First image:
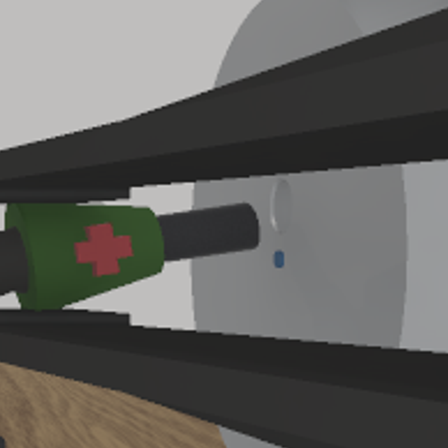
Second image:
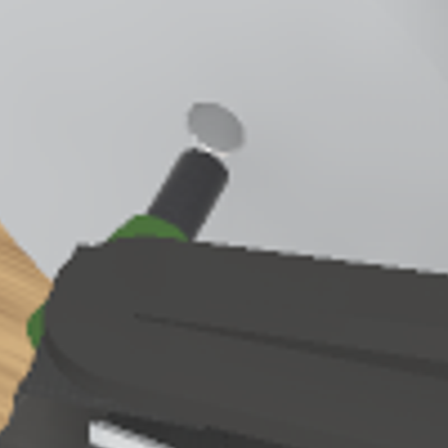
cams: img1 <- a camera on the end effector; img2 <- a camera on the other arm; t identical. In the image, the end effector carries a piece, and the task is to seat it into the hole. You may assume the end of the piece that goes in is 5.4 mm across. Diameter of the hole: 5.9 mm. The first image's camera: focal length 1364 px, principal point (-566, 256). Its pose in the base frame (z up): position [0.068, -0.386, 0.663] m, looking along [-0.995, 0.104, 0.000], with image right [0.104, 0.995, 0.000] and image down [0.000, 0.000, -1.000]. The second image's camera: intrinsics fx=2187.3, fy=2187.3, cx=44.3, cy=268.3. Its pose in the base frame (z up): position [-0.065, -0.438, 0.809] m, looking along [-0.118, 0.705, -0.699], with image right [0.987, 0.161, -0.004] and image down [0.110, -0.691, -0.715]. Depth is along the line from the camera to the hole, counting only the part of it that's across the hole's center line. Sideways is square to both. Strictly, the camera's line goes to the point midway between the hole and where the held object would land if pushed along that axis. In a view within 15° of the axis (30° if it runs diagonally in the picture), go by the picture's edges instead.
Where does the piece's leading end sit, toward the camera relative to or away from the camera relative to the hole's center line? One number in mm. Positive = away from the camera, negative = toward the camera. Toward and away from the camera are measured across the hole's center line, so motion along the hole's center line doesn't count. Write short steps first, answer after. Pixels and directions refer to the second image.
The second image: tip at (204, 167), hole at (214, 129)
The first image: tip at (250, 225), hole at (281, 205)
Let g be the gap along the axis, d the offset away from the second image's camera, and s the offset to the right in the second image
s ≈ 1.3 mm
In the second image it looks 3.6 mm out along the axis: 0.71 g + 0.71 d = 3.6
In the first image it looks 2.2 mm across the axis (down is positive): 0.93 d + 0.36 s = 2.2
Solving: g = 3.2 mm, d = 1.9 mm
Answer: 1.9
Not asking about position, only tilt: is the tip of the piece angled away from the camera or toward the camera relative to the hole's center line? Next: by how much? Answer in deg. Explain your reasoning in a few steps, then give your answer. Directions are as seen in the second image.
If it were straight, the piece would be seen about 46° from end-on
It's seen about 54° from end-on
Its tail end leans 54 - 46 = 8° away from the camera, so its tip points toward the camera
Answer: 8 deg toward
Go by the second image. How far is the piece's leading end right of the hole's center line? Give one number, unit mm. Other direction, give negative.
1.3
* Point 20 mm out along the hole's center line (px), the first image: (89, 207)
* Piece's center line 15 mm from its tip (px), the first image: (108, 246)
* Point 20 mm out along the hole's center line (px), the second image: (126, 255)
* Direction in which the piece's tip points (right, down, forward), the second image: [0.45, -0.73, 0.52]
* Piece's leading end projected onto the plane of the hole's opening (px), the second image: (218, 147)
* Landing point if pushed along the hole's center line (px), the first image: (282, 225)
